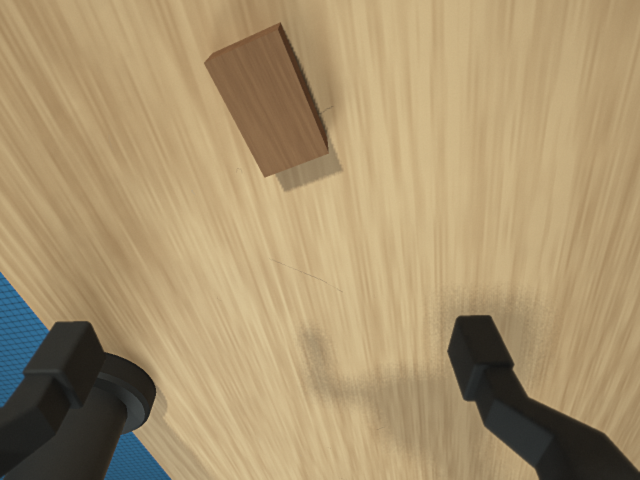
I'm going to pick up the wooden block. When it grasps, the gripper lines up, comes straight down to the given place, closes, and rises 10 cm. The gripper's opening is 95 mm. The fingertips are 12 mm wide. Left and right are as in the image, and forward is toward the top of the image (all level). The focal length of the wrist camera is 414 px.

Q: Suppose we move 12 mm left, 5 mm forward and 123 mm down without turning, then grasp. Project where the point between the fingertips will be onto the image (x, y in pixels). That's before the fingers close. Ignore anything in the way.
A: (267, 141)

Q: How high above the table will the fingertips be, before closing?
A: 11 mm

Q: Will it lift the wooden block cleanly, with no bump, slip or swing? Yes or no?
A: Yes
